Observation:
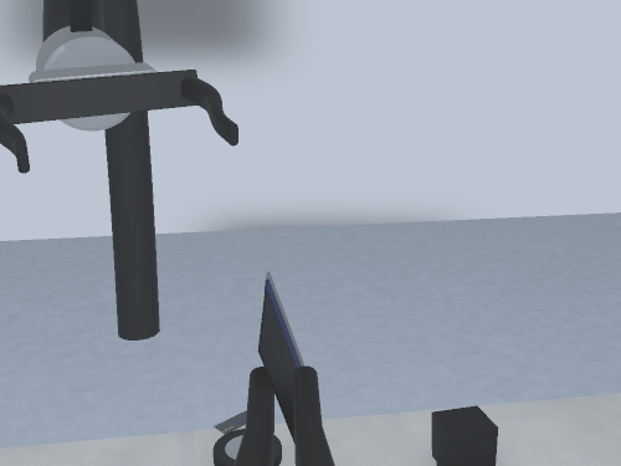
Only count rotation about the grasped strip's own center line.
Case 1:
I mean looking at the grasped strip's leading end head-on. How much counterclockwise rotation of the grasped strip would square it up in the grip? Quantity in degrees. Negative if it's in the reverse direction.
18

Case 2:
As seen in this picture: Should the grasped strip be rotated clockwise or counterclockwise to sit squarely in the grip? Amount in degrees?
clockwise, 18°

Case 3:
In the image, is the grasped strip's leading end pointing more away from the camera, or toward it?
away
